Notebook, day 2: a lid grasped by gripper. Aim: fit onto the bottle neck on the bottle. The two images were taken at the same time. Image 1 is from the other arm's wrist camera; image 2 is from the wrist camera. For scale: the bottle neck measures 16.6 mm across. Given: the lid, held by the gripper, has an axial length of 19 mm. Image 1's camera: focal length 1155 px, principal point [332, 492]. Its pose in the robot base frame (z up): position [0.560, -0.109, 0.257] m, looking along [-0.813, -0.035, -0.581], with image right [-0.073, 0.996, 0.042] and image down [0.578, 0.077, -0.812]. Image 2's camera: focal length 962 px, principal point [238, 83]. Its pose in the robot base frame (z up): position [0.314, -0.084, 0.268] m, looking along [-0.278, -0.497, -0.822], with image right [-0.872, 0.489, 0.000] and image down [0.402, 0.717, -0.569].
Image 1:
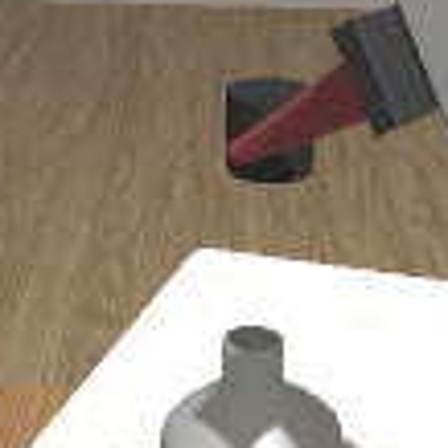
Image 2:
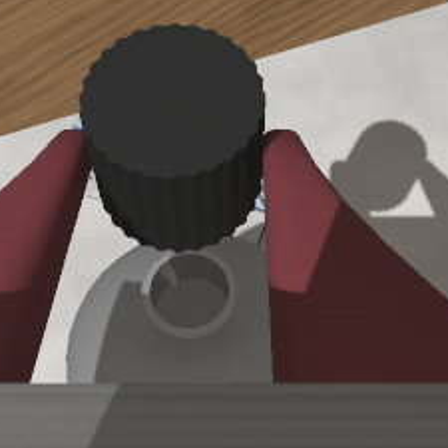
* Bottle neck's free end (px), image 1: [252, 339]
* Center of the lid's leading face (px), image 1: [270, 168]
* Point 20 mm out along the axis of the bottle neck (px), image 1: [252, 269]
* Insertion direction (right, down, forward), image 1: [-0.04, 0.81, 0.58]
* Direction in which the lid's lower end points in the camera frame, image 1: [-0.04, 0.81, 0.58]
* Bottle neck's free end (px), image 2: [189, 290]
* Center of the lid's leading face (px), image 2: [180, 177]
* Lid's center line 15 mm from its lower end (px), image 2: [174, 113]
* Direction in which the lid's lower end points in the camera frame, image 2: [0.00, 0.57, 0.82]
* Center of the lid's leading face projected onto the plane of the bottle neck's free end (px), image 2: [194, 314]
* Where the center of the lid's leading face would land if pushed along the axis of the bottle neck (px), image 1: [268, 342]
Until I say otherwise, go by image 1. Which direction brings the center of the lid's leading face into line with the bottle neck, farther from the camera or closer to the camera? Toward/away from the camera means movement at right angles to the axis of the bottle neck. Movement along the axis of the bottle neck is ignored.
Farther
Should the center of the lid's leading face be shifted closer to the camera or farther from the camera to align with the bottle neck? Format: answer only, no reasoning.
Farther
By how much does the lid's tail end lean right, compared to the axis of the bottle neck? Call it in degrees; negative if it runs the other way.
0
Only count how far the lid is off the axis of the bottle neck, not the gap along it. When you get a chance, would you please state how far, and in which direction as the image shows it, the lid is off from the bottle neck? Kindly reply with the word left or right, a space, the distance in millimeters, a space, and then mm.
right 4 mm
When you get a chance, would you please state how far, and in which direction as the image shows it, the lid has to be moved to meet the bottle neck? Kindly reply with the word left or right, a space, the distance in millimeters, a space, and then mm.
left 4 mm
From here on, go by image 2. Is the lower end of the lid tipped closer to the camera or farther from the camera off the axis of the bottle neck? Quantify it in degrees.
0 degrees
